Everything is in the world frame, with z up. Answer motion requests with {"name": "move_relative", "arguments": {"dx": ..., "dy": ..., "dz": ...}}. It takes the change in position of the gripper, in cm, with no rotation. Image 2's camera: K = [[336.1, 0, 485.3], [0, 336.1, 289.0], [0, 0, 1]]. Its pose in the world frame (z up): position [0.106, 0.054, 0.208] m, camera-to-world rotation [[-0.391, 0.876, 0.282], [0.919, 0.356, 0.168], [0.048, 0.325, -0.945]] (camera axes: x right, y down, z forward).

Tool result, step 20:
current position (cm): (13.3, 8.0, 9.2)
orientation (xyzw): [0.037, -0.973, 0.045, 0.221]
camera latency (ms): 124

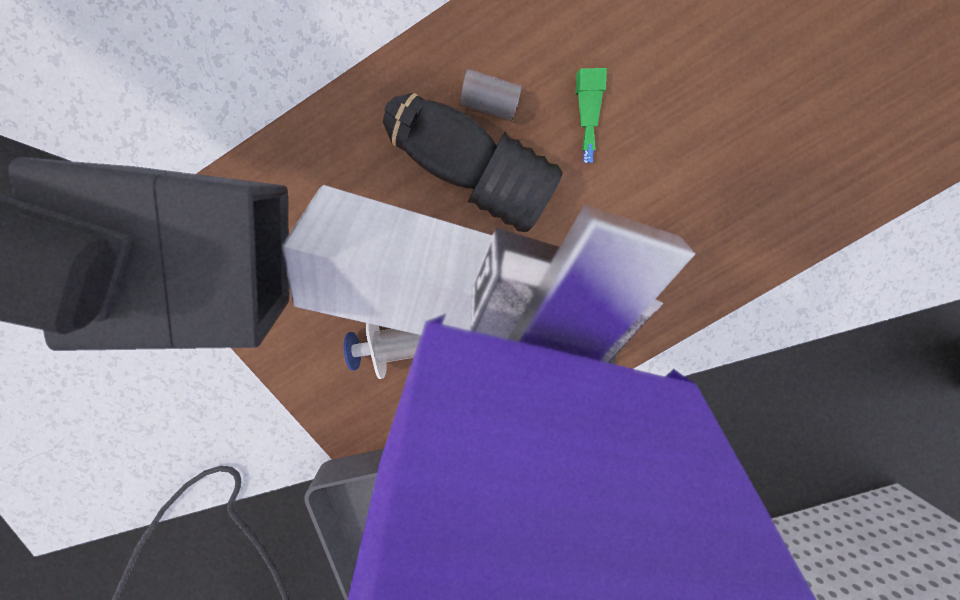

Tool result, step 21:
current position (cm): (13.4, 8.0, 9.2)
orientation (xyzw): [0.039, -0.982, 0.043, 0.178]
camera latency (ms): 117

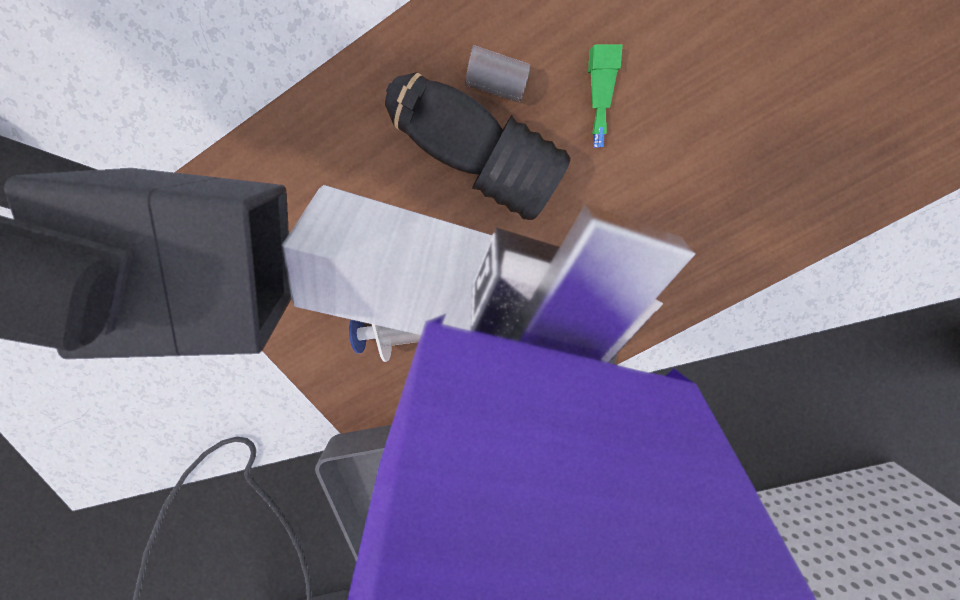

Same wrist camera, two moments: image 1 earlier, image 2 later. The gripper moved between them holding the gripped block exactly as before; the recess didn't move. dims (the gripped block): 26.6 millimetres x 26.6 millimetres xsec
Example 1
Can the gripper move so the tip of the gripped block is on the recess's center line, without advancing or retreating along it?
{"name": "move_relative", "arguments": {"dx": 0.1, "dy": 0.3, "dz": 1.2}}
